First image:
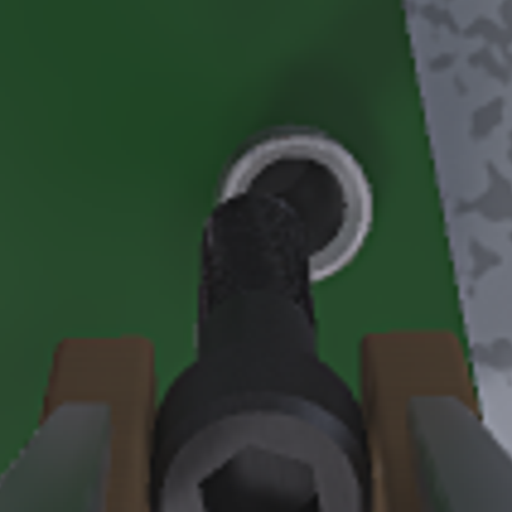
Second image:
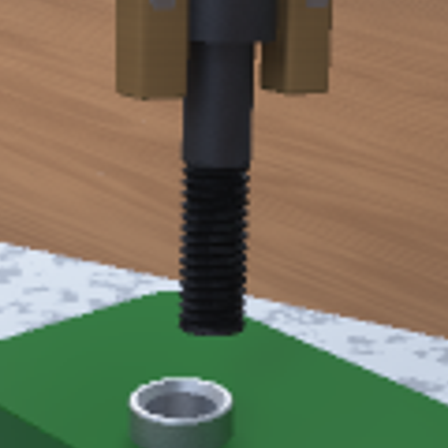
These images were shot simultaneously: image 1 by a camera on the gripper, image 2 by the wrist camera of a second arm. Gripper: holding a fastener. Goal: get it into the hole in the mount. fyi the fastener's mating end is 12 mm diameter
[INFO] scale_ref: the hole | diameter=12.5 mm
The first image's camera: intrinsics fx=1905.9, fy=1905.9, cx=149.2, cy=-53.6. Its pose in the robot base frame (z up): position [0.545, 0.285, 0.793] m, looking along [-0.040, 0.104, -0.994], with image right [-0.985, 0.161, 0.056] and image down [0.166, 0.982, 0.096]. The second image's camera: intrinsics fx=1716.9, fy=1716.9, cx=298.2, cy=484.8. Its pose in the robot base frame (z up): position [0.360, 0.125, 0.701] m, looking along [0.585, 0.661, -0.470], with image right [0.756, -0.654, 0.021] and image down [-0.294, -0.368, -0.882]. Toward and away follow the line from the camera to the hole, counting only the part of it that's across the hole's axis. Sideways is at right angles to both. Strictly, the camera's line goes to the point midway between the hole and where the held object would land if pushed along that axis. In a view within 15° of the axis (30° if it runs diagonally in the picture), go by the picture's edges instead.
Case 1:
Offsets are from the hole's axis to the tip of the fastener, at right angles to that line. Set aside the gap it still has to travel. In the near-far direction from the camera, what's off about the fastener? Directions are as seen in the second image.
It's too far from the camera.
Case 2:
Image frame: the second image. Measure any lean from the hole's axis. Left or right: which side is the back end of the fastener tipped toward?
Right
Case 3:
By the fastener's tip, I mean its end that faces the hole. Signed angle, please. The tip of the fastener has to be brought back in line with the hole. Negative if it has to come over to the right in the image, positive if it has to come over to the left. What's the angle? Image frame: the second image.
-2°
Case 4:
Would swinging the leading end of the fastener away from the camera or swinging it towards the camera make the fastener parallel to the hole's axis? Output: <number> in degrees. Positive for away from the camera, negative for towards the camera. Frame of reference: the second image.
8
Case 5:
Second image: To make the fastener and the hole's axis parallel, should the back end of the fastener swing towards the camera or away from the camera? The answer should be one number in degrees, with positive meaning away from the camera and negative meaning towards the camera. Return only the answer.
-8
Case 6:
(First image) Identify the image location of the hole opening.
(296, 210)
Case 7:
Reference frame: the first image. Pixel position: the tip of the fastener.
(253, 240)
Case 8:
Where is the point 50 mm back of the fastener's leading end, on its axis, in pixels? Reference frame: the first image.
(259, 446)
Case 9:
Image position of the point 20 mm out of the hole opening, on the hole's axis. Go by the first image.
(321, 253)
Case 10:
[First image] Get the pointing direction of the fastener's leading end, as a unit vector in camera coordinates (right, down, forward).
[0.04, -0.21, 0.98]
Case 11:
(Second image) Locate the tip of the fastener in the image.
(211, 328)
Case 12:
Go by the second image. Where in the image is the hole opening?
(180, 399)
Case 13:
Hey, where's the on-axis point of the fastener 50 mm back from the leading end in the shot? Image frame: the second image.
(220, 31)
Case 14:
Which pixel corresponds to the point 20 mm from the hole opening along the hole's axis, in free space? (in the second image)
(179, 291)
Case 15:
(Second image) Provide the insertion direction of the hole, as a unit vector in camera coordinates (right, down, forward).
[-0.02, 0.88, 0.47]
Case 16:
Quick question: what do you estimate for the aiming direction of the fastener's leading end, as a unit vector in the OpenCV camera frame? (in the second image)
[-0.05, 0.94, 0.34]
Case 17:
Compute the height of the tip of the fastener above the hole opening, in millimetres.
12 mm
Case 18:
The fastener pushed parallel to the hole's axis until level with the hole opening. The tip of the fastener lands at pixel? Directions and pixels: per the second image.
(211, 390)
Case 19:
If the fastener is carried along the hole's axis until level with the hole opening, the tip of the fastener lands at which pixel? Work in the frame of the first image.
(242, 215)
